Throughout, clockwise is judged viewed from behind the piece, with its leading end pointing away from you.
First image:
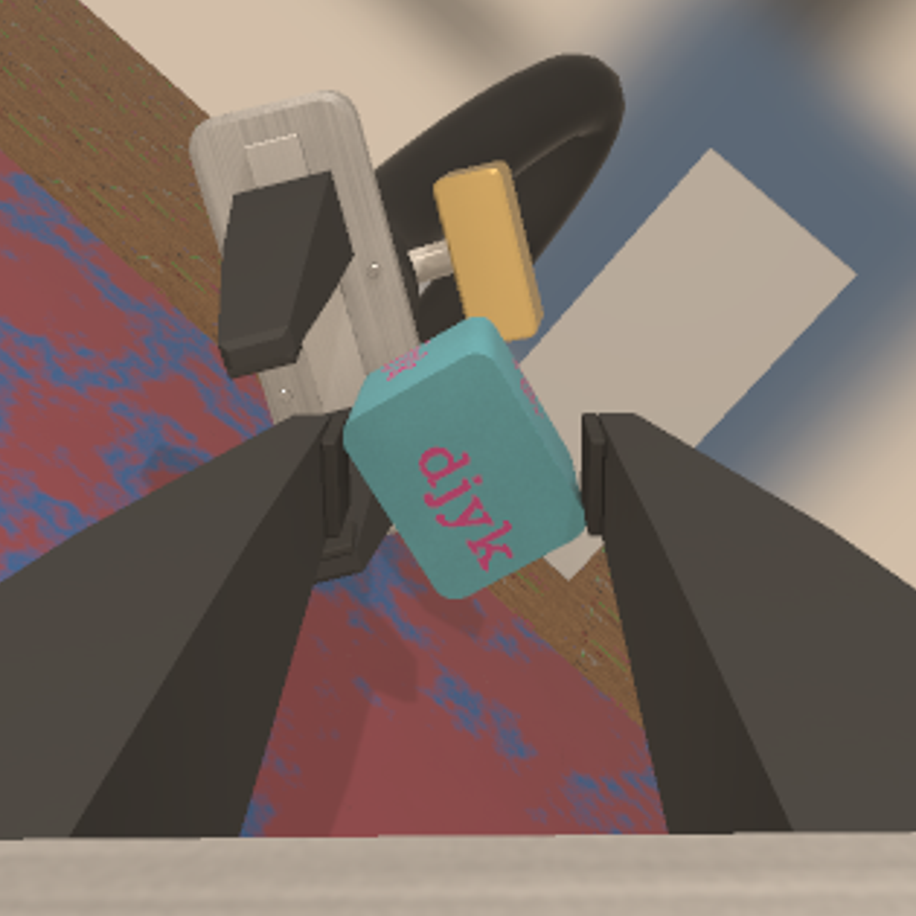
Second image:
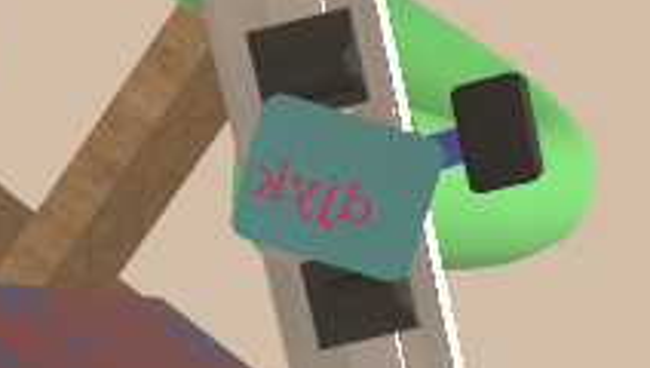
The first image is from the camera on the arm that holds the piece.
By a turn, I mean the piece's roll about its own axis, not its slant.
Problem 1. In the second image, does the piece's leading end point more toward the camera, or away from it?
Toward
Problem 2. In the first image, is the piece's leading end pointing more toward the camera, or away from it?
Away
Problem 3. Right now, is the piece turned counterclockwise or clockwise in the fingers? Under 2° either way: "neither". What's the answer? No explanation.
Counterclockwise
